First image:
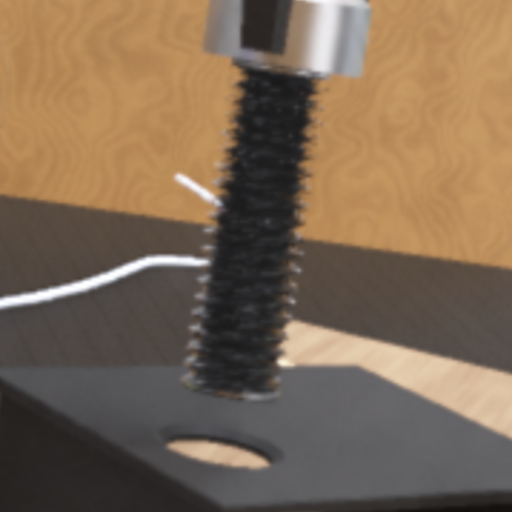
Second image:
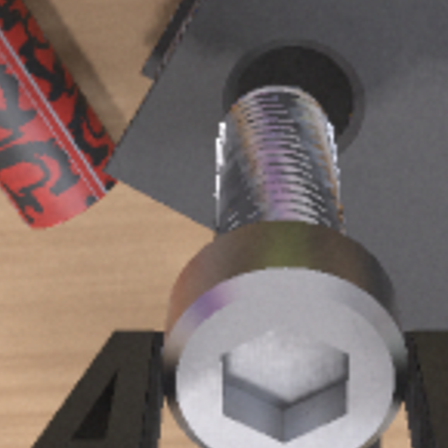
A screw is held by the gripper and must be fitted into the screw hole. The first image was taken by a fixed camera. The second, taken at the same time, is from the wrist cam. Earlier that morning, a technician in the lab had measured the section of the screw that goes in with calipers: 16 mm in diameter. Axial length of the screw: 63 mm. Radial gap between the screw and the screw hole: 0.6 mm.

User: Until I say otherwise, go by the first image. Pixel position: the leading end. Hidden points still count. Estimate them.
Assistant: (230, 392)

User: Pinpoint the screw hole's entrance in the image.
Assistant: (220, 445)

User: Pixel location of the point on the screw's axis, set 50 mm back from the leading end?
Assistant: (280, 72)

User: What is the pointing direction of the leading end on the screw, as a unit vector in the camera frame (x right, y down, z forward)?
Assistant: [-0.16, 0.98, 0.11]

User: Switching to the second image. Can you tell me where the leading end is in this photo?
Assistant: (276, 136)

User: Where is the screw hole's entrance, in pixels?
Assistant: (293, 104)

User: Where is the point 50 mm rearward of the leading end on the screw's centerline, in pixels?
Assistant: (282, 318)

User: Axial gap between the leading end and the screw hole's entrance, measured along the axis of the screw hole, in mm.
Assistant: 9 mm

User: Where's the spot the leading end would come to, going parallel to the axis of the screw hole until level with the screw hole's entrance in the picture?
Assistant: (281, 107)

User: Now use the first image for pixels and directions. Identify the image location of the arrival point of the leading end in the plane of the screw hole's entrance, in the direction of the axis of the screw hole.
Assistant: (219, 448)

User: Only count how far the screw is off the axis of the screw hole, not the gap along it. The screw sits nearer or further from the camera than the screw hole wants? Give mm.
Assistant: Nearer, 2 mm.

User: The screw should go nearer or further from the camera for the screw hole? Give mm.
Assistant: Further, 2 mm.

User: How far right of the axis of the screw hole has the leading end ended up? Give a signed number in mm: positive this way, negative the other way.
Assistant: 0

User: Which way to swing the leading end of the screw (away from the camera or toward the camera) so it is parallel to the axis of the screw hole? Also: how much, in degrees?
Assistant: Away, 7 deg

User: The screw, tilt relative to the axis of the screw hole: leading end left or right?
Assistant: Right
